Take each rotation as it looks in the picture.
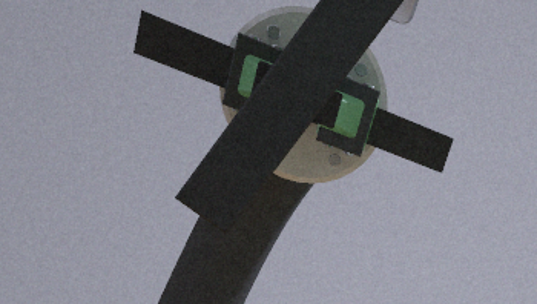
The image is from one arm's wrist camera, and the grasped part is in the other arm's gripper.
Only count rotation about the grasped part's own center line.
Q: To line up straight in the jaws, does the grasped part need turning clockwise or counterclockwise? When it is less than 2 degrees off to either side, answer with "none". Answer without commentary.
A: counterclockwise
